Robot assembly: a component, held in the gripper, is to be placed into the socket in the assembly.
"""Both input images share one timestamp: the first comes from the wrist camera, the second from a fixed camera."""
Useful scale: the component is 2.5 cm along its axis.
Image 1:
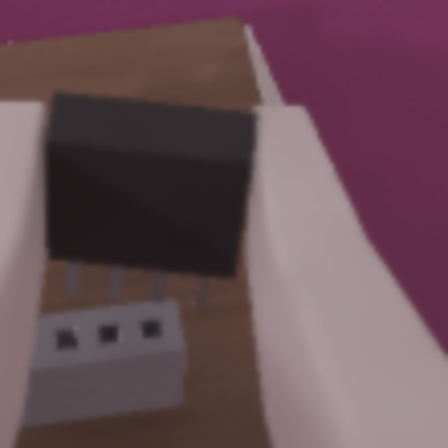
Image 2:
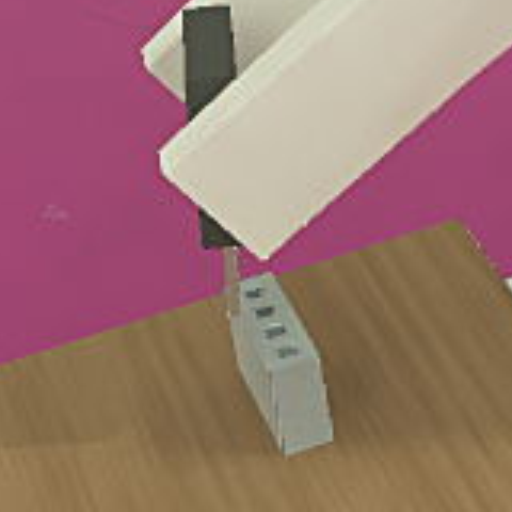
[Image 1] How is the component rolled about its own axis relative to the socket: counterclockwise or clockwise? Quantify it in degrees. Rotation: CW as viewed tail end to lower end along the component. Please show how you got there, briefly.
Across its lower end, its midline runs from (66, 287) to (207, 302)
Matched to the socket, that would run from (66, 303) to (206, 286)
So it's rolled about 14° clockwise
=> 14 deg clockwise

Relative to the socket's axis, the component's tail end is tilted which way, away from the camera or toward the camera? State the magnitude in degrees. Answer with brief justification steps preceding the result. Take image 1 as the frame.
Lower end at (136, 295)
20 mm back along its center line: (149, 161)
If it were straight, that would be at (138, 145)
The difference has a component of 15.7 px toward the camera
At about 10.86 px/mm, that's 15.7 / 10.86 = 1.4 mm
Its tail end leans asin(1.4 / 20) = 4° that way, so its lower end points away from the camera
=> 4 deg toward

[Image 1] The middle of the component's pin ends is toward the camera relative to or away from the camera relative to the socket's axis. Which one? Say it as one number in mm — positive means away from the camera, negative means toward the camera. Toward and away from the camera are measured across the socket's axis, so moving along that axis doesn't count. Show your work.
Image 1: lower end at (136, 295), socket at (87, 335)
Image 2: lower end at (234, 283), socket at (269, 320)
Let g be the gap along the axis, d the offset away from image 1's camera, and s the offset to the right in image 1
s ≈ 4.0 mm
In image 1 it looks 3.1 mm out along the axis: 0.53 g + 0.85 d - 0.02 s = 3.1
In image 2 it looks 3.9 mm out along the axis: 0.84 g - 0.02 d + 0.54 s = 3.9
Solving: g = 2.1 mm, d = 2.4 mm
=> 2.4

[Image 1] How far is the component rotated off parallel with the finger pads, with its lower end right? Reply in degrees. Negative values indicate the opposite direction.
-2

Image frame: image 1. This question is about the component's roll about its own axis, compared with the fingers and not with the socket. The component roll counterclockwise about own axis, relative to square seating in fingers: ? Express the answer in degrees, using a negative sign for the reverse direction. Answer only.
-5

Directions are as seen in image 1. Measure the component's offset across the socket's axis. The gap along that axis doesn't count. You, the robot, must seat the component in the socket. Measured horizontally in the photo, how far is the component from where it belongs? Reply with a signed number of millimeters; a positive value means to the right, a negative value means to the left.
+4.0 mm

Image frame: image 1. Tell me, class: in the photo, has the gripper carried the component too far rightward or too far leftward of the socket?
It has carried it too far rightward.

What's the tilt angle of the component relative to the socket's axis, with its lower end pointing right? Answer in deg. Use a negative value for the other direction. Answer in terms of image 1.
-2

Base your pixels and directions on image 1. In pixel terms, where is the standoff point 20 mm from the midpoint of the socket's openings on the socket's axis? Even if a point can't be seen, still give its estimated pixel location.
(84, 190)

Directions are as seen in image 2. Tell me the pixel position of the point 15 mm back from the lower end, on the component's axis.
(217, 137)

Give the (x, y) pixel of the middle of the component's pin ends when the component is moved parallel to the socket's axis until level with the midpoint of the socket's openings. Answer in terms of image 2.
(238, 303)

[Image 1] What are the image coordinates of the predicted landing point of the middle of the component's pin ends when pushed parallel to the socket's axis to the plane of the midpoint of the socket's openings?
(136, 309)

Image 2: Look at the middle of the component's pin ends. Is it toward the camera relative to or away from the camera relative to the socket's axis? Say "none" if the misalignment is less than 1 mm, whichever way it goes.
Away
